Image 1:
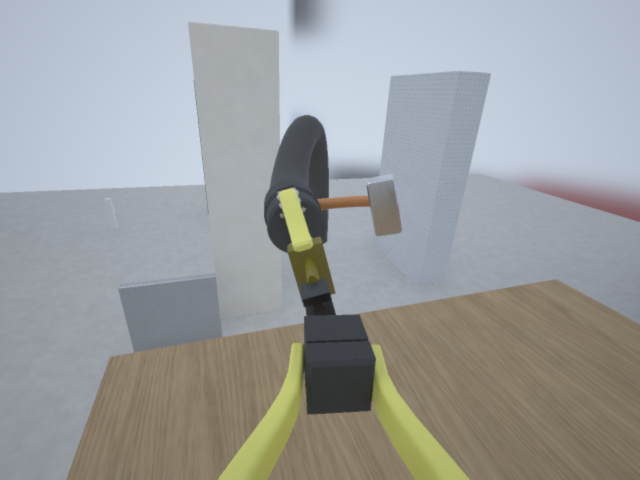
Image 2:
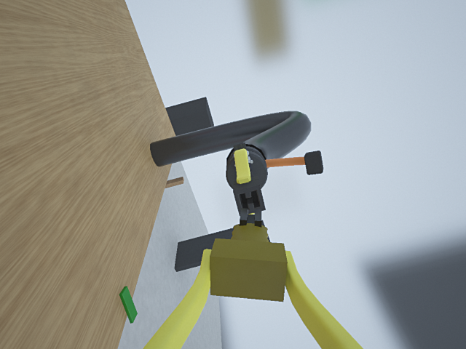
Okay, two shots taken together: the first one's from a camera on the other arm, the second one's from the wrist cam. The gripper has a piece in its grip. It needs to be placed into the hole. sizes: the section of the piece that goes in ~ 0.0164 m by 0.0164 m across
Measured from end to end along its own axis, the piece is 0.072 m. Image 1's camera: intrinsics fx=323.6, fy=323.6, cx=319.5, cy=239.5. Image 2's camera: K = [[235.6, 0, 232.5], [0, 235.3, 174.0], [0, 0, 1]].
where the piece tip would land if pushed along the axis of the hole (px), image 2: (249, 203)
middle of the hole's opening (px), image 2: (249, 200)
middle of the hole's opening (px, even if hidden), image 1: (330, 338)
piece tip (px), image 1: (319, 308)
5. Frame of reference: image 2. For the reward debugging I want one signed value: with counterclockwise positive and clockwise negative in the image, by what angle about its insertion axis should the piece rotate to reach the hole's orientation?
15°
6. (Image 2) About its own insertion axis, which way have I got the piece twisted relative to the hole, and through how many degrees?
Clockwise, through 15 degrees.
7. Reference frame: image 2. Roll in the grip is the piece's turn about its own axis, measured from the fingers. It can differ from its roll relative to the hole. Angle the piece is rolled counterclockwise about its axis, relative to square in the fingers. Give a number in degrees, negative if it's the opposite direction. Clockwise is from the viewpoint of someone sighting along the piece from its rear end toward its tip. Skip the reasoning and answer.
0
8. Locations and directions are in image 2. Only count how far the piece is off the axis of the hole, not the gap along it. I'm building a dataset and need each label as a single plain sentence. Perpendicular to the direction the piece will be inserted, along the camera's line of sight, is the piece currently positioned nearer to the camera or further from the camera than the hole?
It is positioned further from the camera.
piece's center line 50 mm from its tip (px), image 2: (248, 254)
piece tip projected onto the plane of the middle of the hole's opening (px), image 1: (324, 339)
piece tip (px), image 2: (251, 217)
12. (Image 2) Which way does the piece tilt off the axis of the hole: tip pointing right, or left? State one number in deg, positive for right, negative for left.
5
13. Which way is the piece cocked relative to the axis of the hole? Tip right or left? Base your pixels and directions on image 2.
right
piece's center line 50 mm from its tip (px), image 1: (312, 275)
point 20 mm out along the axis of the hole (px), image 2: (250, 209)
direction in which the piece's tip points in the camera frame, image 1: [0.10, 0.26, -0.96]
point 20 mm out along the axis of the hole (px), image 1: (326, 314)
